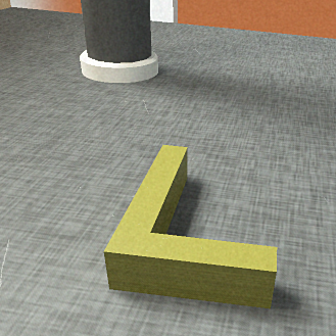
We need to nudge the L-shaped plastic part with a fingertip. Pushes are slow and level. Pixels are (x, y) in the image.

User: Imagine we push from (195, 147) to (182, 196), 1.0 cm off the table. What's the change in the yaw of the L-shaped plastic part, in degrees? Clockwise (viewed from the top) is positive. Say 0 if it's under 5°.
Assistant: 0
